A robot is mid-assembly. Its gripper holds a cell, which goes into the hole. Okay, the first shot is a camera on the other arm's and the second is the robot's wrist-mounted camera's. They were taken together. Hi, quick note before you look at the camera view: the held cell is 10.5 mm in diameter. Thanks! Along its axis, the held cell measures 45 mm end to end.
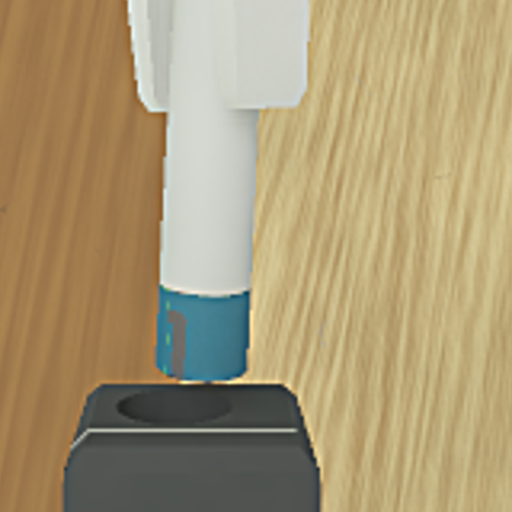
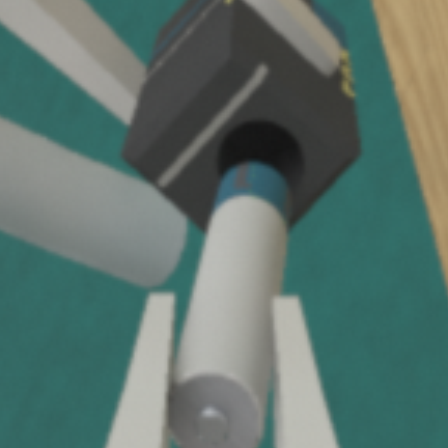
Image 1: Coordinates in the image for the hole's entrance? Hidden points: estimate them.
(174, 406)
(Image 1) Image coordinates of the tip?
(201, 369)
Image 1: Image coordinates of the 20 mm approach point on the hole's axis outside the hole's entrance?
(174, 219)
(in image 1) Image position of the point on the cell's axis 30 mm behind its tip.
(213, 99)
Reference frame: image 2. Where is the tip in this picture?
(255, 197)
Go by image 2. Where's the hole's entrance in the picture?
(260, 163)
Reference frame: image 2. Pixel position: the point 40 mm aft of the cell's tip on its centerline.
(218, 393)
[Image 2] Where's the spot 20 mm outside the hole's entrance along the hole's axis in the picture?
(256, 240)
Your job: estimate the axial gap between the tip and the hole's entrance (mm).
3 mm
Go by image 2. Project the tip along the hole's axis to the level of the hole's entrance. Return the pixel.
(255, 185)
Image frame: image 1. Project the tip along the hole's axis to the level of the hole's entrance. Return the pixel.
(201, 401)
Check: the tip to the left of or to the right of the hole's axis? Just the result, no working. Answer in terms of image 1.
Right
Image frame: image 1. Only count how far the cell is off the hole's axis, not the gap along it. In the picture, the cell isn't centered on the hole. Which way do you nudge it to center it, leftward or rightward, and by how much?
Leftward, 3 mm
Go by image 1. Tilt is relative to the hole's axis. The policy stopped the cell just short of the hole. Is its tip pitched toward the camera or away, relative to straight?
Its tip is pitched away from the camera.
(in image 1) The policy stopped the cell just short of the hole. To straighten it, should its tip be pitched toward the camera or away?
Its tip should be pitched toward the camera.
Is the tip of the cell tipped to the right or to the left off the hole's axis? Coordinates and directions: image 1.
Left
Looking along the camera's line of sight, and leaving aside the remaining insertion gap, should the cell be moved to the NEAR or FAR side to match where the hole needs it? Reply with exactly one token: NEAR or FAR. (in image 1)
NEAR
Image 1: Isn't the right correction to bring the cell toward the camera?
Yes
